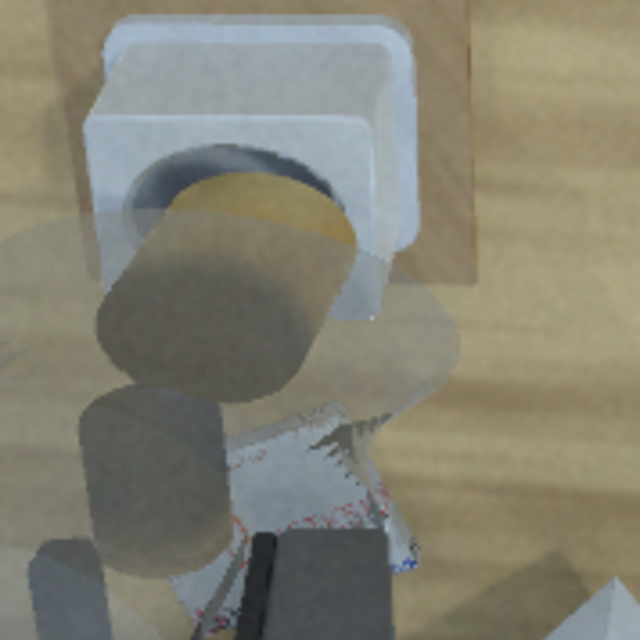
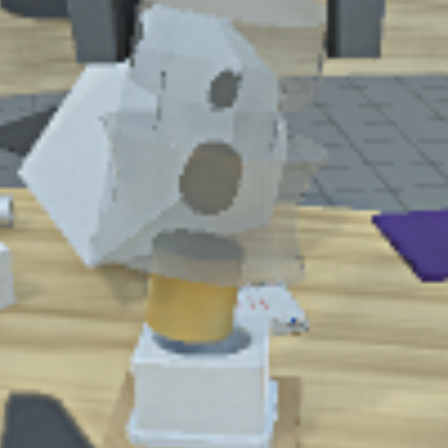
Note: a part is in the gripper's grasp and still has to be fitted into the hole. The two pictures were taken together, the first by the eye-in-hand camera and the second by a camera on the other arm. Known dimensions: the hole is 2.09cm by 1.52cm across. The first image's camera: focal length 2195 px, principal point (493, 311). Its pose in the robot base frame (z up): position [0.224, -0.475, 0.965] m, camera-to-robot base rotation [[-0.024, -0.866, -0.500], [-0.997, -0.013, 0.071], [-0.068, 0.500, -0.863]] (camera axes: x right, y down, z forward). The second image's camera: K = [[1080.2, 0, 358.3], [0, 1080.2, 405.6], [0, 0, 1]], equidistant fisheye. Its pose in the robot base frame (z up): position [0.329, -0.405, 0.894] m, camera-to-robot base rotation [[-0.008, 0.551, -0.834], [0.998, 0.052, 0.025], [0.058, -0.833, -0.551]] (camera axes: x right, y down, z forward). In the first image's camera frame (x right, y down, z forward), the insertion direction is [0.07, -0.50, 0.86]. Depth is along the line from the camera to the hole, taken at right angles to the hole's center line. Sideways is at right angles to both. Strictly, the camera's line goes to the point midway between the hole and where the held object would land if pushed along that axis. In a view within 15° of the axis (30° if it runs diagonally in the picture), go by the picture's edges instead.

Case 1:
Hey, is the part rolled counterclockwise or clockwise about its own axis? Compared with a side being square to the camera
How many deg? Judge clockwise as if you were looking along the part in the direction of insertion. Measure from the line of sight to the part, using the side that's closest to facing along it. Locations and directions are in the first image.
counterclockwise, 32°
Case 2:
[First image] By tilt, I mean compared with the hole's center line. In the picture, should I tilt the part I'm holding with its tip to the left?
Yes
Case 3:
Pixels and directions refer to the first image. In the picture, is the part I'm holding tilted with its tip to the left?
No
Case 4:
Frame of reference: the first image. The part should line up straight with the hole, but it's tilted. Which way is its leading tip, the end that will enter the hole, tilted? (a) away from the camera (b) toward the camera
b
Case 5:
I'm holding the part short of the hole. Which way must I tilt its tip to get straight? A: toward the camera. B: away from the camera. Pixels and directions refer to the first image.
B
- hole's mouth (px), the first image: (234, 221)
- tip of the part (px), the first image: (263, 232)
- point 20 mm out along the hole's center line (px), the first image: (197, 323)
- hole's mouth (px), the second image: (203, 337)
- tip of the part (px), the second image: (188, 326)
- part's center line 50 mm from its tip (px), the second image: (219, 110)
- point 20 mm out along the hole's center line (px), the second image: (201, 255)
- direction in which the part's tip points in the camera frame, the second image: [-0.19, 0.83, 0.53]
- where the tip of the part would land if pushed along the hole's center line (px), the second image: (188, 336)
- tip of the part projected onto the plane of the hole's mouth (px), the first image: (267, 220)
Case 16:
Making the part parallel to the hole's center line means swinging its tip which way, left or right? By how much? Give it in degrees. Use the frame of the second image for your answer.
right, 8°
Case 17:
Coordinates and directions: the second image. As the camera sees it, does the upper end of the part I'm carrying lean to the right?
Yes
